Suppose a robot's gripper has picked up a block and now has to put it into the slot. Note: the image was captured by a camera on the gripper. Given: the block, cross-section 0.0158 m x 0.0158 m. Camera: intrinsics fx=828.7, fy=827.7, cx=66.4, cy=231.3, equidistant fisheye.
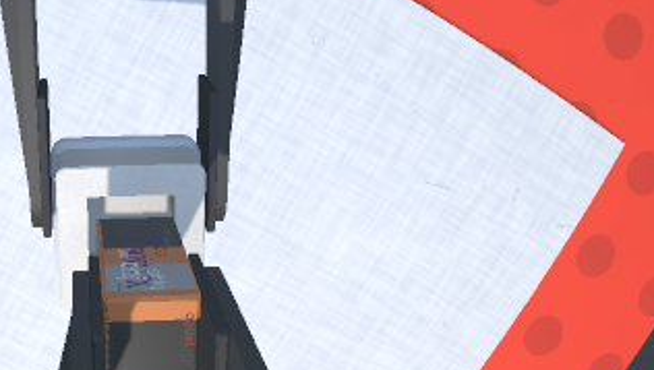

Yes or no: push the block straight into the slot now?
Yes. It's lined up and straight, so push it straight in.
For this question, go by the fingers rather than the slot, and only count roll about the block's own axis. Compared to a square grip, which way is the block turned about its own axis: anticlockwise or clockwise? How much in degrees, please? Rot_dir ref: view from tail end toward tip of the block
0°
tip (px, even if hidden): (134, 253)
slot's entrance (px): (131, 237)
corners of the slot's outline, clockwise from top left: (87, 197), (175, 194), (174, 276), (89, 279)
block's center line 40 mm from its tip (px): (151, 339)
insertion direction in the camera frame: [0.01, -0.33, 0.94]
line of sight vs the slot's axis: 20°
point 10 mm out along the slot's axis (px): (134, 253)
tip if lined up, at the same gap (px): (134, 253)
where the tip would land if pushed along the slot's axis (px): (131, 237)
